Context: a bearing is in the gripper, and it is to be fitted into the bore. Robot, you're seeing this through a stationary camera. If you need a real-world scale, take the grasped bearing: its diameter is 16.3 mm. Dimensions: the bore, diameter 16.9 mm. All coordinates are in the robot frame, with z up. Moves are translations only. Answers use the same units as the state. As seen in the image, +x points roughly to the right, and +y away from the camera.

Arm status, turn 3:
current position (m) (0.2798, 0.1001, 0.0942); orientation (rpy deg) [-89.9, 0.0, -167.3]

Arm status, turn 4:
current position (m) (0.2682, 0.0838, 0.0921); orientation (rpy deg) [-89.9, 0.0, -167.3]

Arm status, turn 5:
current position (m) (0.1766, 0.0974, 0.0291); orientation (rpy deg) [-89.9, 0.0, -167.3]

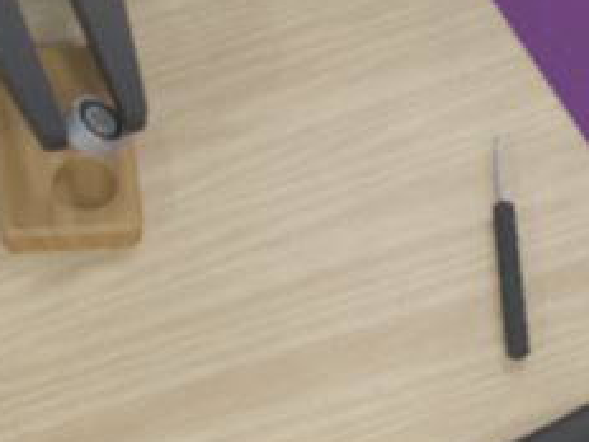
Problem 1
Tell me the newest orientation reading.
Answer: [-89.9, 0.0, -167.3]
